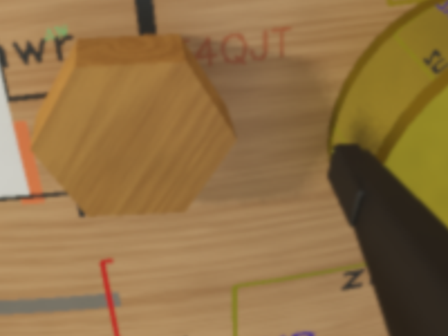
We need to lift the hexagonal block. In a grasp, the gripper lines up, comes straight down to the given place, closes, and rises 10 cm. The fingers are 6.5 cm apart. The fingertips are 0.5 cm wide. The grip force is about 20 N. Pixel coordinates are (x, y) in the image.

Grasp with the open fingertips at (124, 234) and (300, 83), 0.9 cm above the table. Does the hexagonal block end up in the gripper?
No.
